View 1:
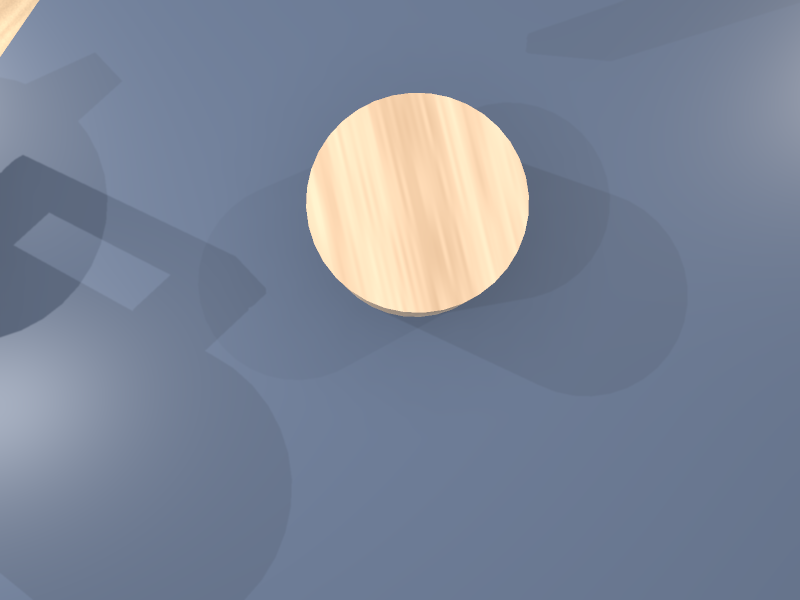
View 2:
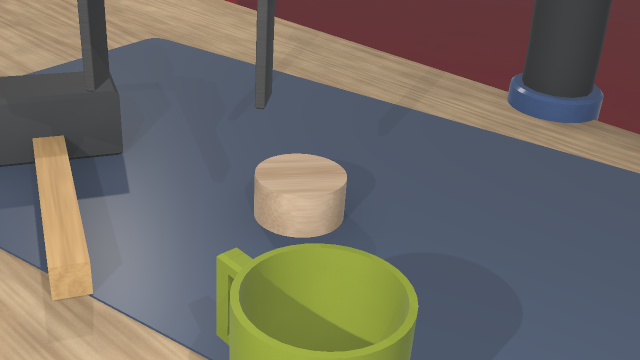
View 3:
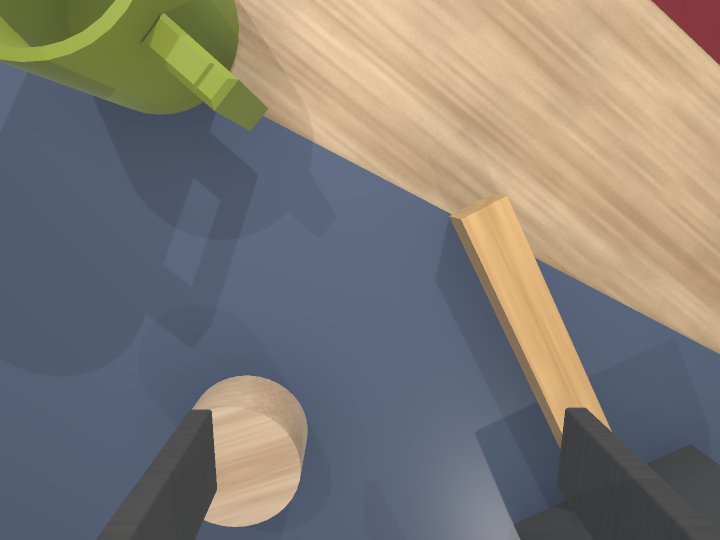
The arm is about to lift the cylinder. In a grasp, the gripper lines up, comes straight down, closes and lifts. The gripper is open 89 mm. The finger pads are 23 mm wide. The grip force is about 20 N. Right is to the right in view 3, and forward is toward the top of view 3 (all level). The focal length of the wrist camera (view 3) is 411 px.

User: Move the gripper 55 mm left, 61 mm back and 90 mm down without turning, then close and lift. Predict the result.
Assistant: It's held firmly, and lifts cleanly.

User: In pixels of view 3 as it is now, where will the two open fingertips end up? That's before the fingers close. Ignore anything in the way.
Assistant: (171, 448) and (350, 447)

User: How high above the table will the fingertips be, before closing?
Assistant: 16 mm

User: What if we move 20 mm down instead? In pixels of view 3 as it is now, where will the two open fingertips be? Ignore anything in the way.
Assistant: (237, 407) and (526, 405)

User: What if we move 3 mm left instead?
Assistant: (206, 448) and (548, 446)

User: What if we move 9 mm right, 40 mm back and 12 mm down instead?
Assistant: (267, 539) and (555, 536)

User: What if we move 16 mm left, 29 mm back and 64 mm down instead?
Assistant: (232, 415) and (441, 414)
